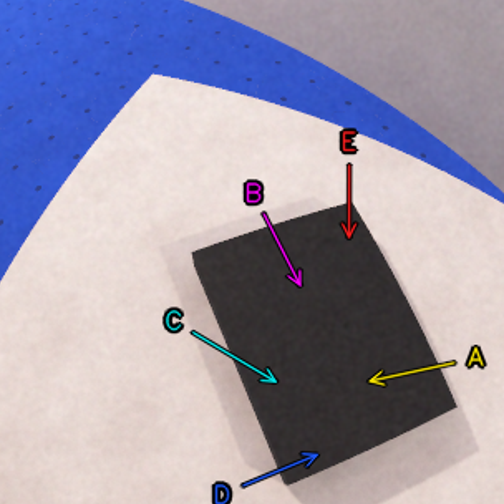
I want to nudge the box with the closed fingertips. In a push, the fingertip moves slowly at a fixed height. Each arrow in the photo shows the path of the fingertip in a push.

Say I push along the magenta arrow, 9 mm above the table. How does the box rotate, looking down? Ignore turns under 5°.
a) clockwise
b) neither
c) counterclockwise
b
